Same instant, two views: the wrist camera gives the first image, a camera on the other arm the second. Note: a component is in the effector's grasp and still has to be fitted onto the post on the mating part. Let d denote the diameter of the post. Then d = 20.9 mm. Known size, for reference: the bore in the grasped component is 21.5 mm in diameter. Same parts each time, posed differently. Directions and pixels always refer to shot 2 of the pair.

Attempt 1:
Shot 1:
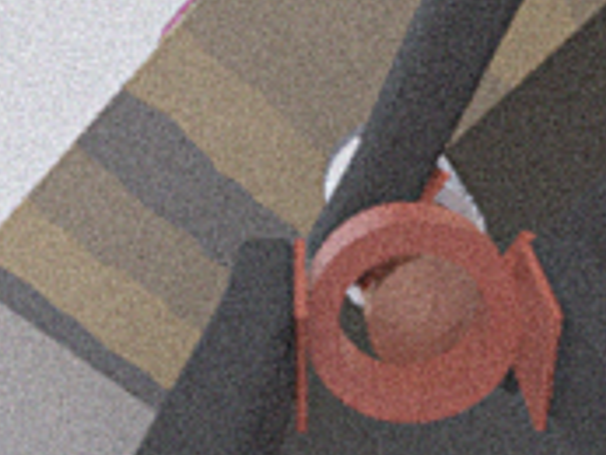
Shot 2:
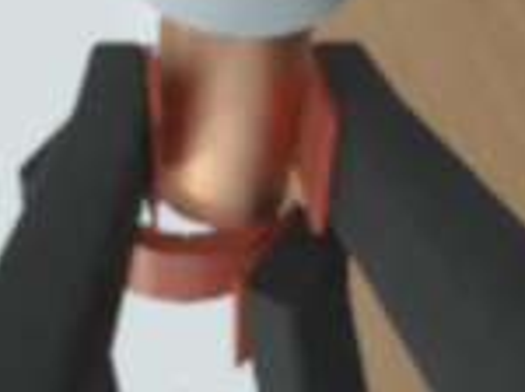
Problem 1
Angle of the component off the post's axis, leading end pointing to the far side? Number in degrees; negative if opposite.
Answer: 0

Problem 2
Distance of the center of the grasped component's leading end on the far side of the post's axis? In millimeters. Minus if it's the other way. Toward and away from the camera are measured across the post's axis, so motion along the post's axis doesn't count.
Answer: -1

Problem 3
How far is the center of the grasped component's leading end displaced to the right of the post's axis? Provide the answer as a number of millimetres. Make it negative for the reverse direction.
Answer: -6

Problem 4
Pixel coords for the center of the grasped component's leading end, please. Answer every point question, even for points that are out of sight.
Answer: [182, 183]

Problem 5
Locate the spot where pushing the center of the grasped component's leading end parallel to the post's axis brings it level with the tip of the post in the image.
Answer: [182, 182]

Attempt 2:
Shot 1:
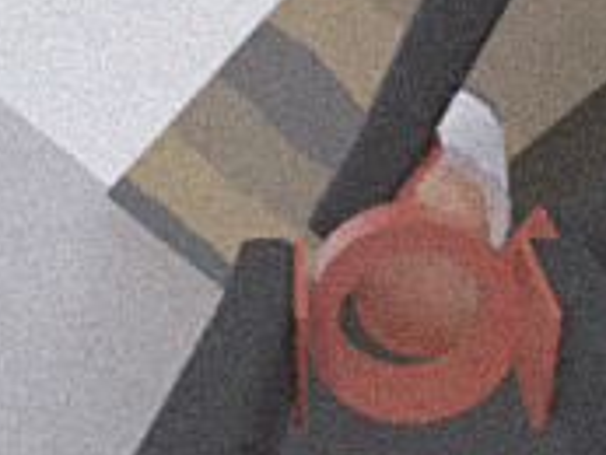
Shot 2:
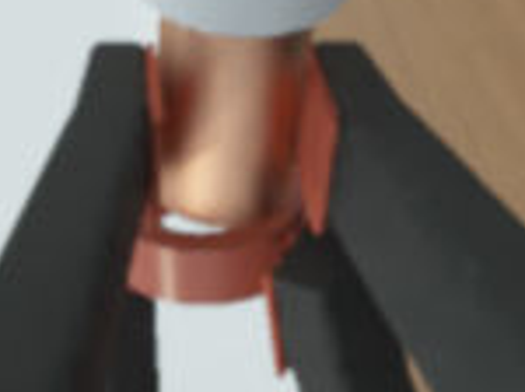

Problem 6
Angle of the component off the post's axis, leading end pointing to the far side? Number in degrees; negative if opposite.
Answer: 8

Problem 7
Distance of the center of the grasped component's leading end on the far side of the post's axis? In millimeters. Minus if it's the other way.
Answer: 1

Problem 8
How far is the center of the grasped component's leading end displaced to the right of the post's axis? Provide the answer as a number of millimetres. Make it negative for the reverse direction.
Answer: -2

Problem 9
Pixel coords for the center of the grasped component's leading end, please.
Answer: [205, 191]

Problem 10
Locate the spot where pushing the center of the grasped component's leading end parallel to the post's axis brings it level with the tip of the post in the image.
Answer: [206, 177]
